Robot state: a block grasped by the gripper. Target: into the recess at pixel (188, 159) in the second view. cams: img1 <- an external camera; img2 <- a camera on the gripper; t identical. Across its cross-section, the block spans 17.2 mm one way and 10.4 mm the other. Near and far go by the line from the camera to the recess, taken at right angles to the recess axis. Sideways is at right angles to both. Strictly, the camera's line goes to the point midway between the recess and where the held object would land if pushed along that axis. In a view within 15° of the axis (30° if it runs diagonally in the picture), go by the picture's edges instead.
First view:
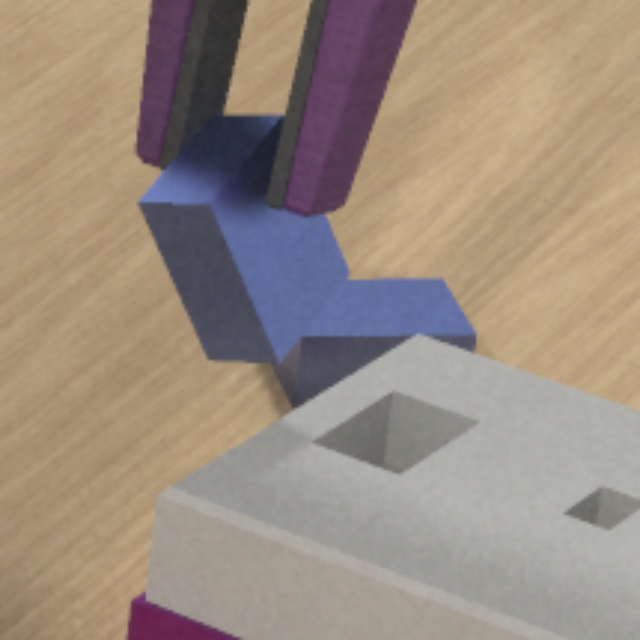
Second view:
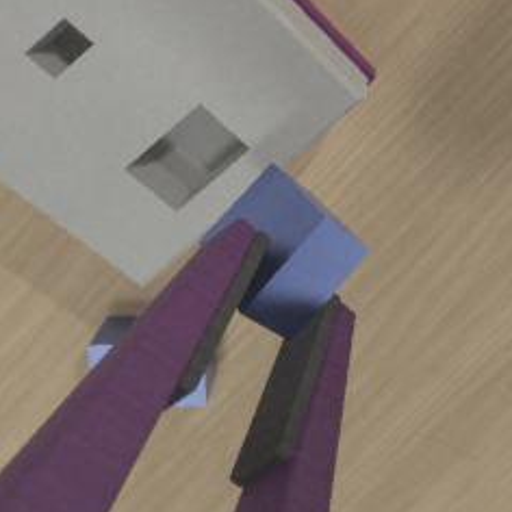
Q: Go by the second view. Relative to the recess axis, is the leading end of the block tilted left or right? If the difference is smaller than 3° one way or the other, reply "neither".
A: Left

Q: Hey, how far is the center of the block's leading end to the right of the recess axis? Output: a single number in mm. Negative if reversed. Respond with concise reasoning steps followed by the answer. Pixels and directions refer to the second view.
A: Leading end at [258, 216], recess at [188, 159]
Gap along the axis ≈ 13.0 mm
Pushed straight in, it lands at [270, 184]
Its miss has a component of 84.8 px right
Scale that way ≈ 5.56 px/mm
Offset = 84.8 / 5.56 = 15.3 mm
=> 15.3

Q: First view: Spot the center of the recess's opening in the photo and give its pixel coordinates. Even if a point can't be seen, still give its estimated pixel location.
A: [396, 432]

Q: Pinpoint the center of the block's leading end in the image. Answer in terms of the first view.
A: [279, 317]

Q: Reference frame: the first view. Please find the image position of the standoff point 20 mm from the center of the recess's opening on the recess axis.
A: [416, 280]

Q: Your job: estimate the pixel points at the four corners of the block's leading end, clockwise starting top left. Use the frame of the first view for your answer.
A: [279, 271], [350, 273], [279, 364], [208, 360]

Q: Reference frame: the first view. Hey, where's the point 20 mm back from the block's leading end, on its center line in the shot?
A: [220, 182]

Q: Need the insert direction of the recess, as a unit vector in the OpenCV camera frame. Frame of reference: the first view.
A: [-0.04, 0.88, 0.47]

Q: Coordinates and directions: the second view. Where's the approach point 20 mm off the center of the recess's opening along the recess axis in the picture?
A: [152, 208]

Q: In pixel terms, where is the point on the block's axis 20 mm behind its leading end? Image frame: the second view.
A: [300, 269]

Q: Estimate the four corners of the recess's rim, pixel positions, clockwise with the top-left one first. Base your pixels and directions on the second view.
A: [124, 169], [200, 103], [250, 148], [176, 212]

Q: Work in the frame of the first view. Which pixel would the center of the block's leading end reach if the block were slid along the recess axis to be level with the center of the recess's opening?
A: [268, 414]

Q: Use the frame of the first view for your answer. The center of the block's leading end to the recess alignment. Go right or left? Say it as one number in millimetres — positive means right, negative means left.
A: 15.3

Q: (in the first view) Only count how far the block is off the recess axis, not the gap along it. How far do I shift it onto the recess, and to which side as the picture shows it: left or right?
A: 15.3 mm to the right

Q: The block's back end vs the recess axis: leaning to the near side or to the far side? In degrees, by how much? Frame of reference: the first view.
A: Near side, 10°

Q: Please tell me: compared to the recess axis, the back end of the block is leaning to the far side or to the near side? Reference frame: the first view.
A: Near side
